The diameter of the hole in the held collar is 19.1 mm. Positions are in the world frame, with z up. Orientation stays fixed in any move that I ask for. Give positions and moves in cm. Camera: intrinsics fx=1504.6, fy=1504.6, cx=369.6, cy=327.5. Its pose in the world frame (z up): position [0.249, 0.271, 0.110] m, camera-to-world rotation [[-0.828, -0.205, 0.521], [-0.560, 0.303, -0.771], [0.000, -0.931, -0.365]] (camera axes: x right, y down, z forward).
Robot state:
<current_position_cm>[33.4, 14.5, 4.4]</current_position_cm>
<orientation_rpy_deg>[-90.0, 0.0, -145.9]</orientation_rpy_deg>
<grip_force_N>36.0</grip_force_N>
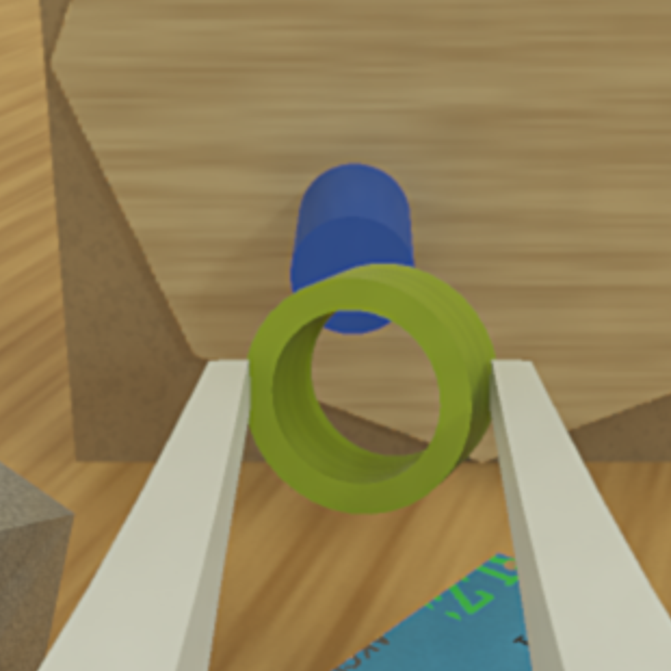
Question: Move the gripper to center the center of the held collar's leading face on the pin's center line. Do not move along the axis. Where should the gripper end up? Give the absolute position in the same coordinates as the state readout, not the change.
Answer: [33.8, 14.8, 4.5]
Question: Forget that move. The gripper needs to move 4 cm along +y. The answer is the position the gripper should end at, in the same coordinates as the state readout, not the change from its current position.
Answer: [33.4, 18.5, 4.4]
